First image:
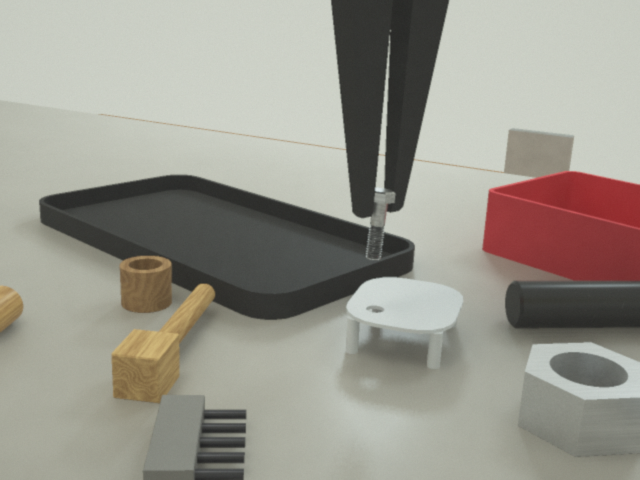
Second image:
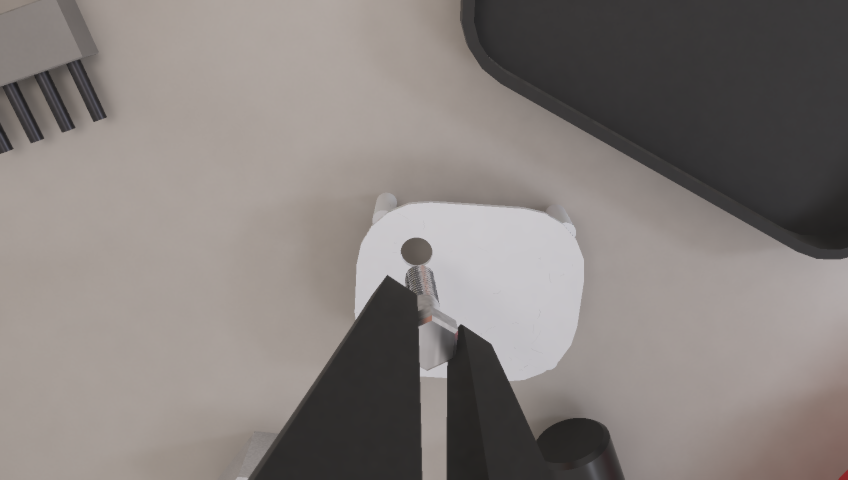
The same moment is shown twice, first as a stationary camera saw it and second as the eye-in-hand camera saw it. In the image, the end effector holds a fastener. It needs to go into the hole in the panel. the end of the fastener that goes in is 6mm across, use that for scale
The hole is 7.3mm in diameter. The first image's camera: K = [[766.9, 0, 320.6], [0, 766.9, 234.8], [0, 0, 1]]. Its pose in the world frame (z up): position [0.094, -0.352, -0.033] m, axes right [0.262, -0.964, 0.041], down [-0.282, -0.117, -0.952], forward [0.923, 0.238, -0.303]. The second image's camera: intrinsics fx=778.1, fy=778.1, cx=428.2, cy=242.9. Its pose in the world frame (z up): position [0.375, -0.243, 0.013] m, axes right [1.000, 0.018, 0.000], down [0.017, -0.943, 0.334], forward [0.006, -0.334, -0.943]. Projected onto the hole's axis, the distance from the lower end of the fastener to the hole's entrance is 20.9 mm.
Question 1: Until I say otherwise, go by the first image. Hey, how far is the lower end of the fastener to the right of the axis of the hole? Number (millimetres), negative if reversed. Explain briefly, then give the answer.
Tip at (373, 258), hole at (375, 309)
Gap along the axis ≈ 20.9 mm
Pushed straight in, it lands at (369, 307)
Its miss has a component of 5.5 px left
Scale that way ≈ 2.51 px/mm
Offset = 5.5 / 2.51 = 2.2 mm
=> -2.2
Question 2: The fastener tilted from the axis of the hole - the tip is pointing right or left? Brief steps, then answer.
Tip at (373, 258)
20 mm back along its center line: (379, 208)
If it were straight, that would be at (376, 208)
The difference has a component of 3.2 px right
At about 2.61 px/mm, that's 3.2 / 2.61 = 1.2 mm
Its rear end leans asin(1.2 / 20) = 3° that way, so its tip points left
=> Left
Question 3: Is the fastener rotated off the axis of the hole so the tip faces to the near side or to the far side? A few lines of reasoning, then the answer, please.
If it were straight, the fastener would be seen about 71° from end-on
It's seen about 75° from end-on
Its rear end leans 75 - 71 = 4° to the far side, so its tip points to the near side
=> Near side
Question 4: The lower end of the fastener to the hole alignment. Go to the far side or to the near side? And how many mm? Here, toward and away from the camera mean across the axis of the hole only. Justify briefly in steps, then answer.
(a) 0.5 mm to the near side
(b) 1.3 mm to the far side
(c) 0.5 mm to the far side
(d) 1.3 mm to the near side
The first image: tip at (373, 258), hole at (375, 309)
The second image: tip at (419, 277), hole at (416, 252)
Let g be the gap along the axis, d the offset away from the first image's camera, and s the offset to the right in the first image
s ≈ -2.2 mm
In the first image it looks 19.8 mm out along the axis: 0.92 g + 0.39 d = 19.8
In the second image it looks 0.8 mm across the axis (right is positive): 0.98 d + 0.2 s = 0.8
Solving: g = 21.0 mm, d = 1.3 mm
=> d
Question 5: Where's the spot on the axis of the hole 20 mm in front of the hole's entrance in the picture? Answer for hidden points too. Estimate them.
(378, 261)
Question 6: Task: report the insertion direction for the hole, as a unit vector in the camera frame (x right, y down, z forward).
[-0.04, 0.95, 0.30]
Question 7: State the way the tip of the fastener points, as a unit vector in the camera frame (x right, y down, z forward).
[-0.11, 0.96, 0.24]
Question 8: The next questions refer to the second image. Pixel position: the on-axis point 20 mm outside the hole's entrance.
(415, 286)
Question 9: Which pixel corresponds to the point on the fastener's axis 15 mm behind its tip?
(424, 312)
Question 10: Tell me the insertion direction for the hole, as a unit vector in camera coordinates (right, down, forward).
[0.00, -0.33, 0.94]
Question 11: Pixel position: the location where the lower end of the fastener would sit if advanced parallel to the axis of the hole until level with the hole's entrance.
(420, 242)
